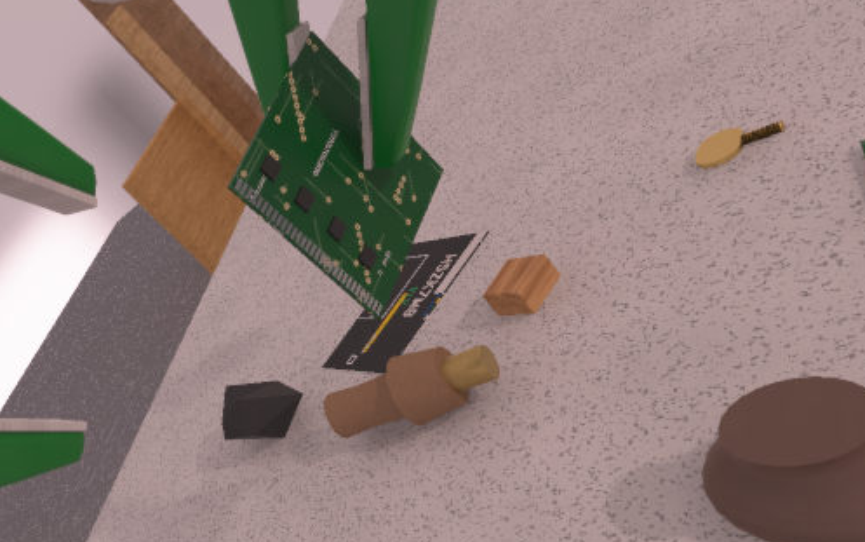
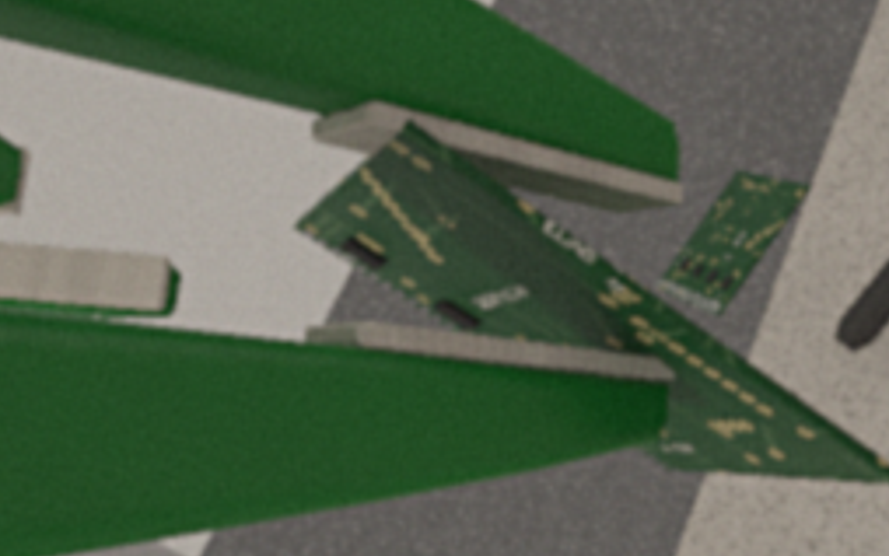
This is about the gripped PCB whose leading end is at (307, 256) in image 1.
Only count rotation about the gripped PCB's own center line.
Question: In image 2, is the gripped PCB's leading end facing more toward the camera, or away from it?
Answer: away
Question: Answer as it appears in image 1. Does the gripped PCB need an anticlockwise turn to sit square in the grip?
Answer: no
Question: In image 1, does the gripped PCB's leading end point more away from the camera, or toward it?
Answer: toward
